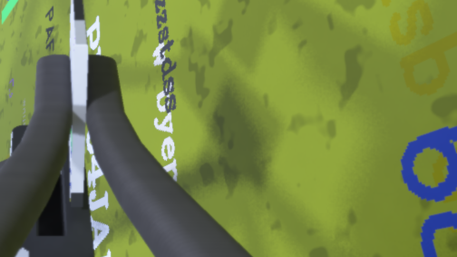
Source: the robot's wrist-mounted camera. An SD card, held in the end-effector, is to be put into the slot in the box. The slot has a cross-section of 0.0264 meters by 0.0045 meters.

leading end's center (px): (74, 164)
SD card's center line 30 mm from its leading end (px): (78, 22)
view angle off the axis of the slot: 49°
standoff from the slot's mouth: 1.9 mm
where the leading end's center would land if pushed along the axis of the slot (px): (74, 171)

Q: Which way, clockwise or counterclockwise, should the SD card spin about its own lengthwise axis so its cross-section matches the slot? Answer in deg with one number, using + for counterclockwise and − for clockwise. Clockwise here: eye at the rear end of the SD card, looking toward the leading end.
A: 1

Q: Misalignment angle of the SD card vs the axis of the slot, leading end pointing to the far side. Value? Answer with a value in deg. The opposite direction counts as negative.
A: -1

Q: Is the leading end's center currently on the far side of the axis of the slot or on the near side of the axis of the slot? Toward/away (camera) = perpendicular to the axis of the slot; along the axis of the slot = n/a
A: far side
